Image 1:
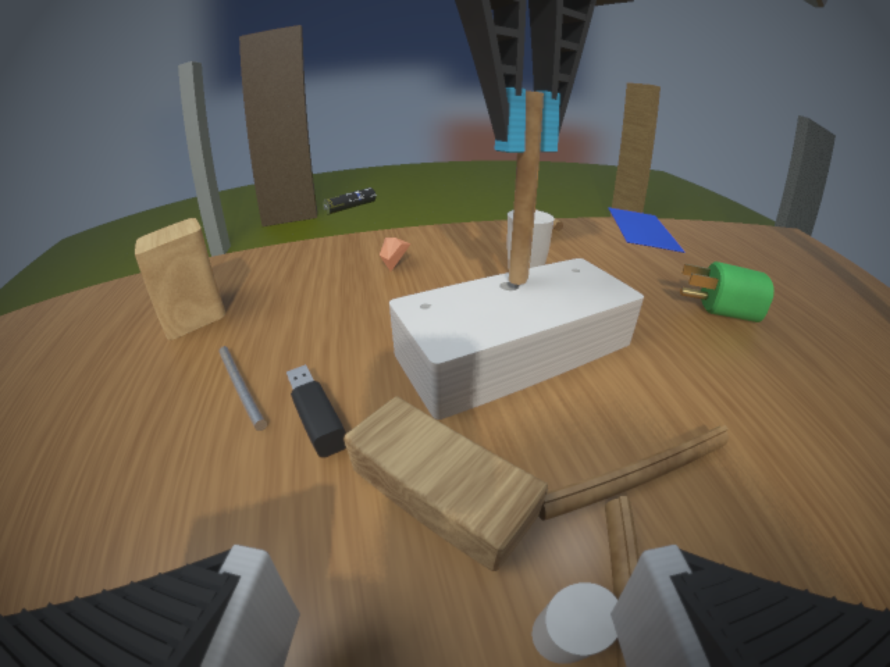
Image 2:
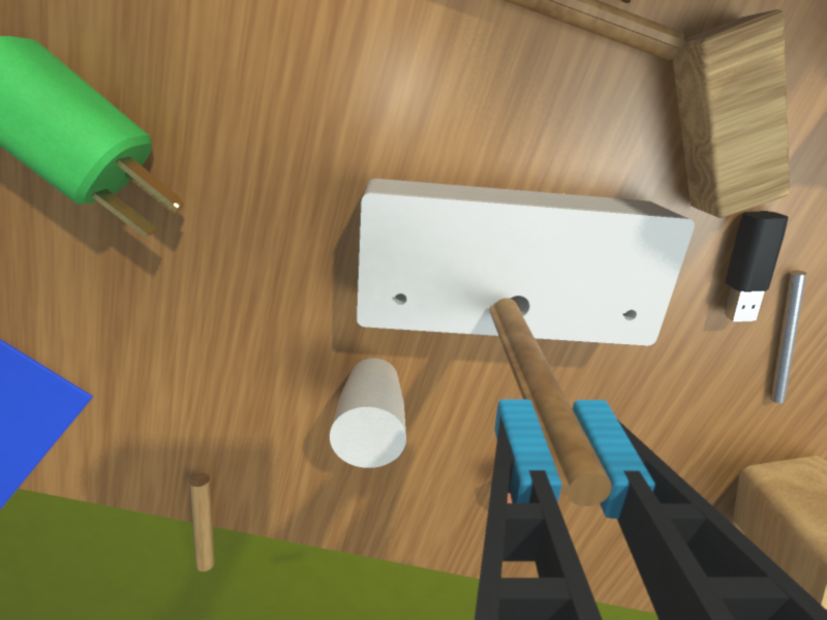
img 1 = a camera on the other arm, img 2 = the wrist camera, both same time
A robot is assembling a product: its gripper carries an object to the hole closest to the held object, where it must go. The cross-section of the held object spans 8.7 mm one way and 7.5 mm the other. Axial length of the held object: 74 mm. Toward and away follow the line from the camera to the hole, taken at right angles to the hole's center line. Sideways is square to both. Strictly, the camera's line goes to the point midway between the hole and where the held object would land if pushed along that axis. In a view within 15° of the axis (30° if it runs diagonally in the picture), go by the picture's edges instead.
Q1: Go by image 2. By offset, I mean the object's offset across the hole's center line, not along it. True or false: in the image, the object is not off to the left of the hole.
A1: False
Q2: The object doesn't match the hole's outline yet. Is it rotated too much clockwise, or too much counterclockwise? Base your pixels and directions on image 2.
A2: It's rotated too much counterclockwise.
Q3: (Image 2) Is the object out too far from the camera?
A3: No
